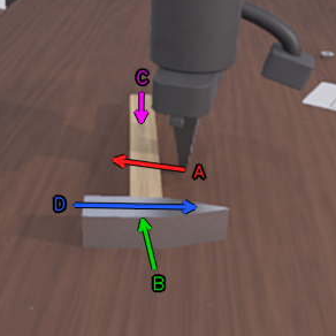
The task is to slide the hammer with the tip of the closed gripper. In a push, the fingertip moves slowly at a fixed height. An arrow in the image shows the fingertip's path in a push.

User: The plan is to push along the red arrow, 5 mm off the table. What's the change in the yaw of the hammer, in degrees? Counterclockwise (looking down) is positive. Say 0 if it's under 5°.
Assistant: 23
